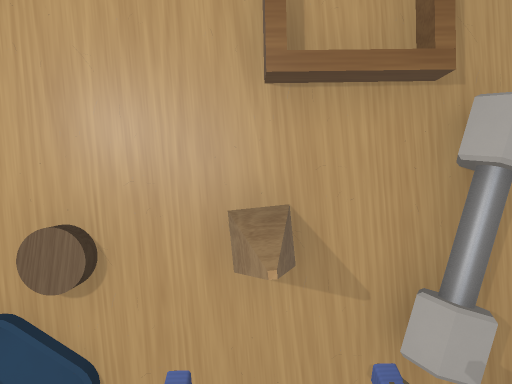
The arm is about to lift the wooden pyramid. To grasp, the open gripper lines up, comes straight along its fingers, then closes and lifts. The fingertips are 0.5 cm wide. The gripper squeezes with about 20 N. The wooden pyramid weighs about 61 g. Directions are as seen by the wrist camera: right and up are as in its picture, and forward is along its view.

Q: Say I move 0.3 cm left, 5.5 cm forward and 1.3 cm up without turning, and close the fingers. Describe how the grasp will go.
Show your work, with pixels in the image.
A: Open fingertips: (205, 289) and (326, 285)
Their height above the table: 11.3 cm
Way in: clear.
Between the pads: nothing. They close 0.2 cm to the side of it.
Answer: The fingers miss it, and close on air.

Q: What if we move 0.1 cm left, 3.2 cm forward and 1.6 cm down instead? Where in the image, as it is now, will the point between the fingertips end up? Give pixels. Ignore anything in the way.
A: (274, 373)

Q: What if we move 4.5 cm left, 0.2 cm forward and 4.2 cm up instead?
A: (142, 240)
